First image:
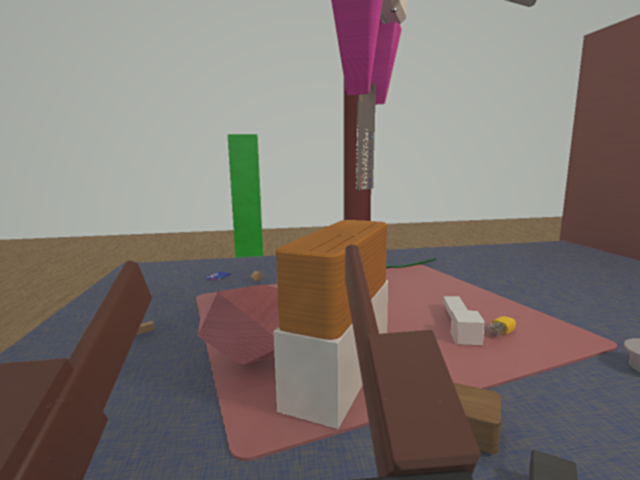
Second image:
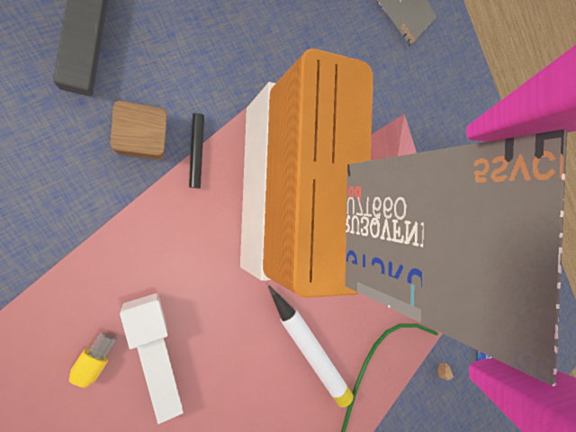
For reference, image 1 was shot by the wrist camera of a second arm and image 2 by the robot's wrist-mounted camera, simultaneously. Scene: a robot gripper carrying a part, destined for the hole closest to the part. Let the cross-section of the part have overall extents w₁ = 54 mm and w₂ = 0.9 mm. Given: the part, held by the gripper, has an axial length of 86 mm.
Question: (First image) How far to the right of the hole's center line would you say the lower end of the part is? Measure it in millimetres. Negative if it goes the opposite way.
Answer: -2
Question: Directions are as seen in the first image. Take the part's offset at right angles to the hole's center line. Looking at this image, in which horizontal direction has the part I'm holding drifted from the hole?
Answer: To the left.
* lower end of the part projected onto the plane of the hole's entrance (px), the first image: (364, 228)
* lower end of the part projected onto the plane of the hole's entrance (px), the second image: (315, 223)
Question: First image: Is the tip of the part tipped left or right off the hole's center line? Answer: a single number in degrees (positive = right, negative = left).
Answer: -1
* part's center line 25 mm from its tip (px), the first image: (365, 157)
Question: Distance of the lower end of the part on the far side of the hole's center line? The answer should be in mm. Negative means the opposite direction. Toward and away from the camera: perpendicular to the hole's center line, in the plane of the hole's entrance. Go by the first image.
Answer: -3
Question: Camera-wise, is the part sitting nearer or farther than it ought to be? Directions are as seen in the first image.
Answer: nearer
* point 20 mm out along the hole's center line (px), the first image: (368, 203)
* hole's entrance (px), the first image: (367, 227)
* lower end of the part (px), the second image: (346, 225)
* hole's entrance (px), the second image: (312, 230)
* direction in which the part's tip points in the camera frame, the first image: [0.00, 0.99, 0.16]
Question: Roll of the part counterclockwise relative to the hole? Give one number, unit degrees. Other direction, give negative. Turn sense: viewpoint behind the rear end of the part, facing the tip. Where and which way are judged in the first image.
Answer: 3
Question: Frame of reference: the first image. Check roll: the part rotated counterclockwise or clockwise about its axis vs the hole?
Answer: counterclockwise
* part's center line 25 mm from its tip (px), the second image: (381, 231)
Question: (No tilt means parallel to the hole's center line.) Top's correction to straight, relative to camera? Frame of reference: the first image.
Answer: 3° toward the camera.
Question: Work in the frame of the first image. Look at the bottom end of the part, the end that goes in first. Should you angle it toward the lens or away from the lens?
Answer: away
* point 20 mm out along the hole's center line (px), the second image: (330, 232)
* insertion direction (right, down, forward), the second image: [-0.39, 0.01, 0.92]
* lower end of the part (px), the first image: (365, 189)
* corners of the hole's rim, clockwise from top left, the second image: (313, 180), (315, 180), (312, 280), (309, 281)
